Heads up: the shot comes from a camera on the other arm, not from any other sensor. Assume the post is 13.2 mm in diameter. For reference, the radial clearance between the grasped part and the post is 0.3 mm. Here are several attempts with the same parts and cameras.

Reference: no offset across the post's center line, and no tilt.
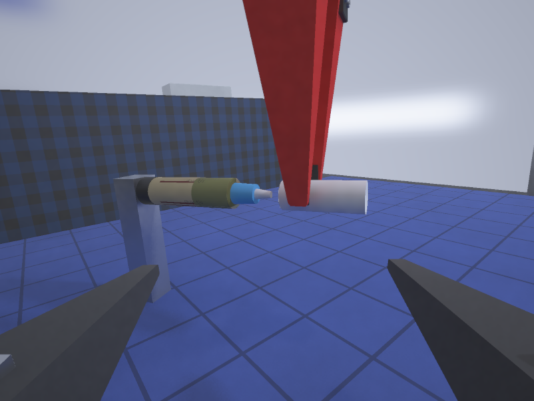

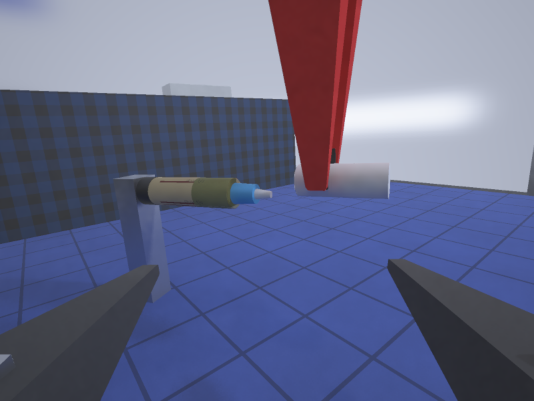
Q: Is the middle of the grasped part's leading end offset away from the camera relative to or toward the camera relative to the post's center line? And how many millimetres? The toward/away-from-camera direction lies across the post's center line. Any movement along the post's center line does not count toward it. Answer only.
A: Toward, 4 mm

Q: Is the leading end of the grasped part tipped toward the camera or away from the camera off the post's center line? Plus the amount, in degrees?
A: Away, 2°

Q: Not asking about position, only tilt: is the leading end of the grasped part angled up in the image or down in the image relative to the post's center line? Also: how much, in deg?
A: 0°

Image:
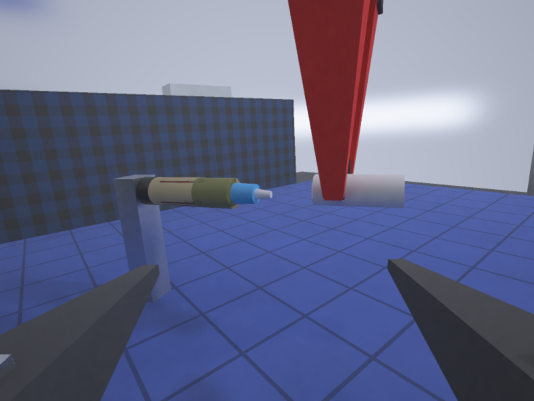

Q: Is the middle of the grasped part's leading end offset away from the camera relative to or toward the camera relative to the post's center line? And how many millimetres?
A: Away, 5 mm

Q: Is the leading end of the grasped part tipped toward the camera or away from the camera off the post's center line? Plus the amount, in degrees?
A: Toward, 1°

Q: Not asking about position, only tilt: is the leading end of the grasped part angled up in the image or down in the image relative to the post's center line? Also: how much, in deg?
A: 0°
